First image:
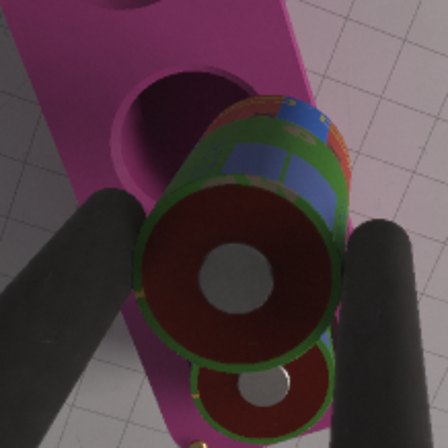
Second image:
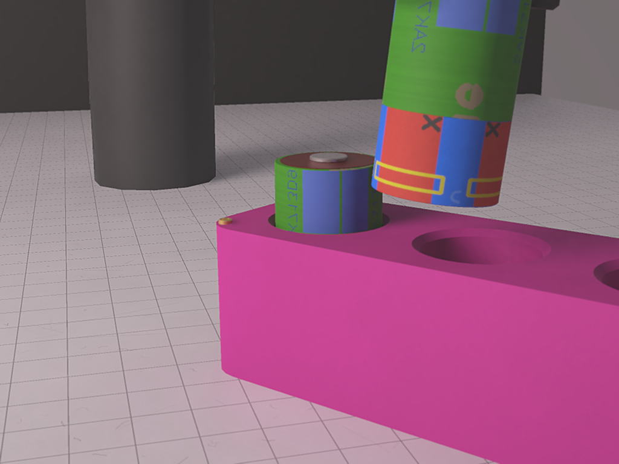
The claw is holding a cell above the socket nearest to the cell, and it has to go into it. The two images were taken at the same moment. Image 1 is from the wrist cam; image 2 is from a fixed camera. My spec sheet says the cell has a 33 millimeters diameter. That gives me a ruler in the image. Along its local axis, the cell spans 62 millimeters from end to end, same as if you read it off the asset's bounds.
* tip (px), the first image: x=273, y=170
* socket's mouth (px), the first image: x=194, y=146
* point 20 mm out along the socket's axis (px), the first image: x=189, y=174
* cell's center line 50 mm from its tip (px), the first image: x=245, y=252
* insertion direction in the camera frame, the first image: [-0.09, -0.30, 0.95]
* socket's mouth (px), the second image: x=480, y=245
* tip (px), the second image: x=434, y=194
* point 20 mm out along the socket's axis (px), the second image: x=483, y=173
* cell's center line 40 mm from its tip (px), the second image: x=457, y=37
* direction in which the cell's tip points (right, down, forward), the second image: [-0.11, 0.97, 0.23]
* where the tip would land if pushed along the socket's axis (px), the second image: x=432, y=255
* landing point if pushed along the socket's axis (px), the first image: x=272, y=147
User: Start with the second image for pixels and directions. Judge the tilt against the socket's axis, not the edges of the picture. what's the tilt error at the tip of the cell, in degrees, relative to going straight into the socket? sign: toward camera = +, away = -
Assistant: +2°
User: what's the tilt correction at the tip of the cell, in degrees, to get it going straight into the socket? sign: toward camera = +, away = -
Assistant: -2°
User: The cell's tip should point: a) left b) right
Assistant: b
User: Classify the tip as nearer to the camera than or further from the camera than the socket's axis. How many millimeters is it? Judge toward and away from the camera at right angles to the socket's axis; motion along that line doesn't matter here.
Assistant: nearer, 12 mm
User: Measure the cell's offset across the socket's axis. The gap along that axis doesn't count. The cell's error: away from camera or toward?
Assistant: Toward the camera.
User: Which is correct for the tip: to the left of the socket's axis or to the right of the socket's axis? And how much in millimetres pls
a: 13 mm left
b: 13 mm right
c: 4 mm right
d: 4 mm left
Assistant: a
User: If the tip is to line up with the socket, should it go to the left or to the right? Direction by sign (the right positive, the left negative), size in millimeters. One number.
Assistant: +13
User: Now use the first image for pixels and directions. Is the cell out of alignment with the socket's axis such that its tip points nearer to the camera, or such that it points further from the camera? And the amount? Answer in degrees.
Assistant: further, 2 degrees
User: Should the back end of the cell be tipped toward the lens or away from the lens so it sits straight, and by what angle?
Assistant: Away from the lens, 2°
